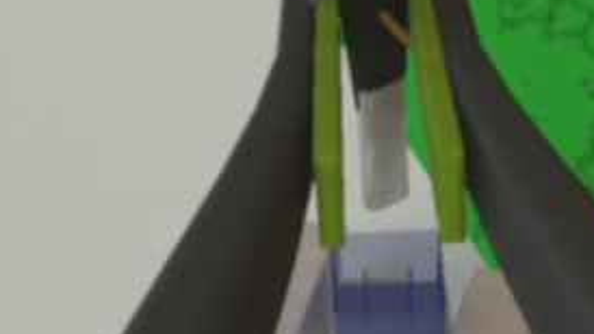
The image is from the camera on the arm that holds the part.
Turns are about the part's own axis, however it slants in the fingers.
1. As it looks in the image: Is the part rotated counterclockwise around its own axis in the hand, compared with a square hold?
yes
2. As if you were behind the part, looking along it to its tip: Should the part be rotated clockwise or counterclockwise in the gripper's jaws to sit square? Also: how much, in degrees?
clockwise, 27 degrees
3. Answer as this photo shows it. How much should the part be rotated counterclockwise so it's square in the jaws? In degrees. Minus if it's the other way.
-27
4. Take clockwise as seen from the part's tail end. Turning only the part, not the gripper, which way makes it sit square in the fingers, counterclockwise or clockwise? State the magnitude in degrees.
clockwise, 27 degrees
